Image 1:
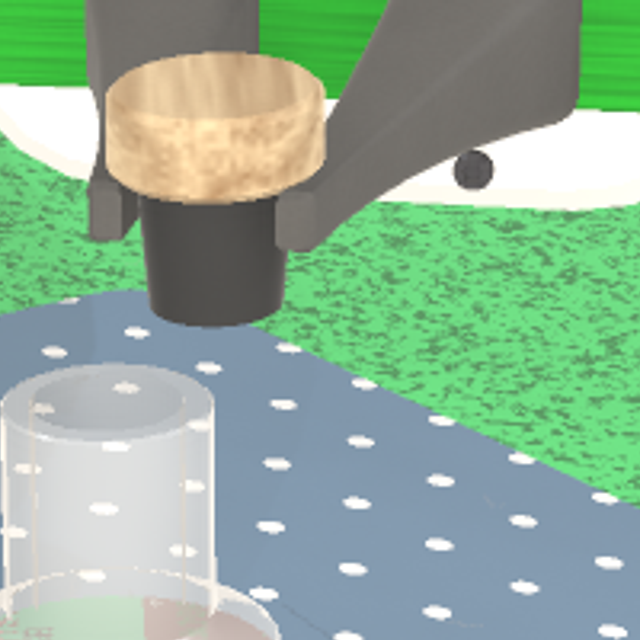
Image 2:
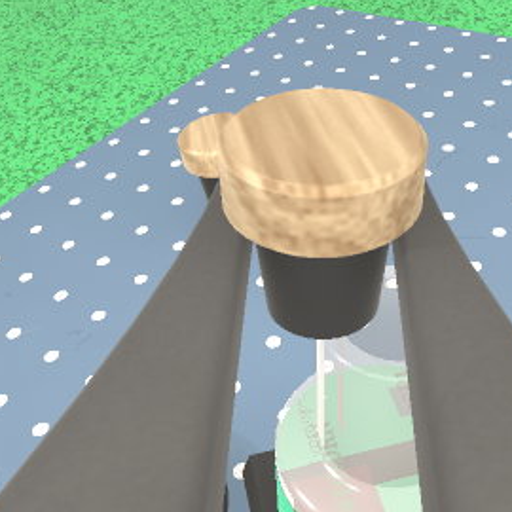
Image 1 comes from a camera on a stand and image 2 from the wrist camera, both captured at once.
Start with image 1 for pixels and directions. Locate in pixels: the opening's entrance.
[106, 401]

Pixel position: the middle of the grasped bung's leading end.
[216, 302]

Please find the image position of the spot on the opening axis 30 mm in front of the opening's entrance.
[101, 149]

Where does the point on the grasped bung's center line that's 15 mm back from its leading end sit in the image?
[215, 176]

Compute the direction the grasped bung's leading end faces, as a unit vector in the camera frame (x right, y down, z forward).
[0.08, 0.87, 0.48]

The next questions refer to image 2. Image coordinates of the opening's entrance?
[397, 316]

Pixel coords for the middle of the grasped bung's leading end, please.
[322, 298]

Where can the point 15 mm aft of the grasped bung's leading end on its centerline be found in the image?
[322, 207]

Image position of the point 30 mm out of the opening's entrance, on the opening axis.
[412, 145]

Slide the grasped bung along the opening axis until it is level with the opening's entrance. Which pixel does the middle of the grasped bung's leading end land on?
[322, 350]

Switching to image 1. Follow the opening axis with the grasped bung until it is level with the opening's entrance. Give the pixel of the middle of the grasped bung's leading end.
[216, 386]

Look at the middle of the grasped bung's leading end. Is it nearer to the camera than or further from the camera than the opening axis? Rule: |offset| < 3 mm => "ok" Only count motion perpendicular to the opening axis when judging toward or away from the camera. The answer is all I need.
Further

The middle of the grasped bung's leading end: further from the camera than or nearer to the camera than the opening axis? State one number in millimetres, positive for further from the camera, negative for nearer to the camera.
3.8

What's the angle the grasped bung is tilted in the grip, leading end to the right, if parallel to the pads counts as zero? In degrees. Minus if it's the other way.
0

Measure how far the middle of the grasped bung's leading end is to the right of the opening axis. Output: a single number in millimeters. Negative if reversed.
12.5

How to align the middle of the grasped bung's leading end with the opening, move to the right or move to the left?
Left

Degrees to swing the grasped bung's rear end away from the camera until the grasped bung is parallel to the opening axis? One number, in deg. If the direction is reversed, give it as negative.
1

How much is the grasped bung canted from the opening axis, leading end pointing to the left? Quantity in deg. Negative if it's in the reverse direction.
0

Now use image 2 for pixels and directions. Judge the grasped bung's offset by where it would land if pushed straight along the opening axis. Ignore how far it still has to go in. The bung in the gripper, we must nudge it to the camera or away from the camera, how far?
Away from the camera, 7.6 mm.

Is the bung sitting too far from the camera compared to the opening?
No
